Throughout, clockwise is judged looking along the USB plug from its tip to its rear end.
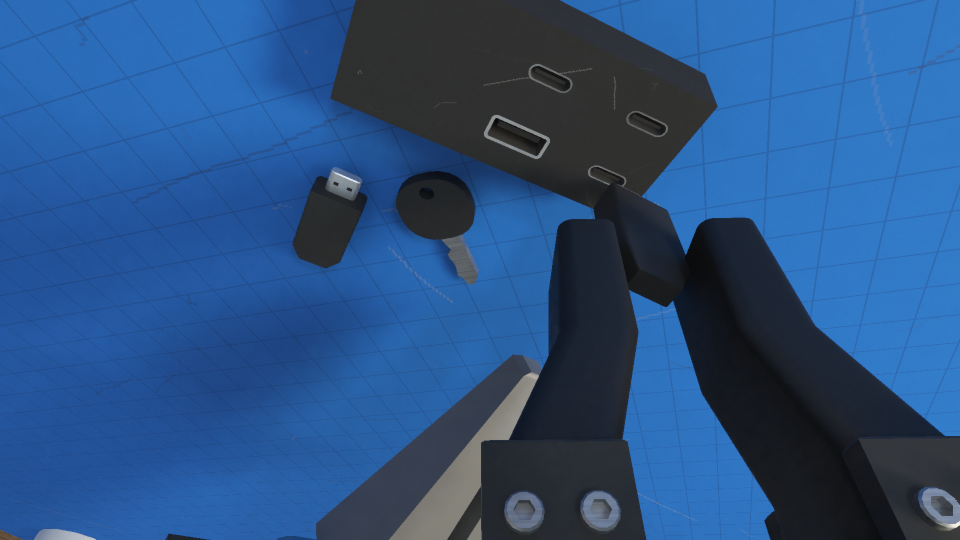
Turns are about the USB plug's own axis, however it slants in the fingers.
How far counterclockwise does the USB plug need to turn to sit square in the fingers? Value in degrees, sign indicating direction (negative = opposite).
-27
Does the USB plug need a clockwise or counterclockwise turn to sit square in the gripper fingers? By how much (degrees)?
Clockwise, 27°
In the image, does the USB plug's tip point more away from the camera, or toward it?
Away
